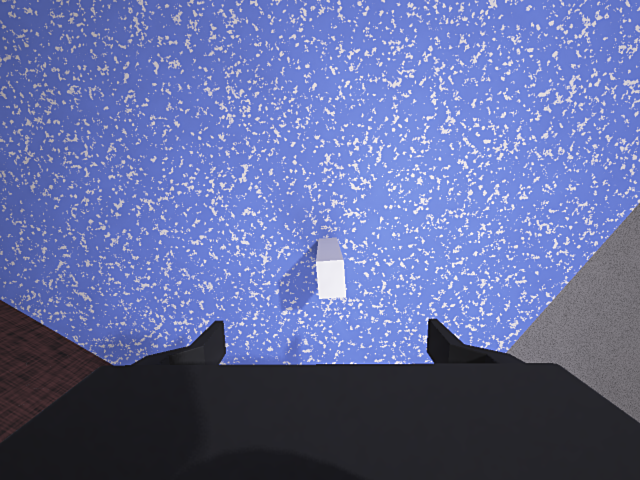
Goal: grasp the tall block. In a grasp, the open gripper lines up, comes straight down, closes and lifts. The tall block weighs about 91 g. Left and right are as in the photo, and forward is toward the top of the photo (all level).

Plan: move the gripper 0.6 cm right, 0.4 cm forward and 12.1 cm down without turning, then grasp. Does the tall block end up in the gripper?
Yes.
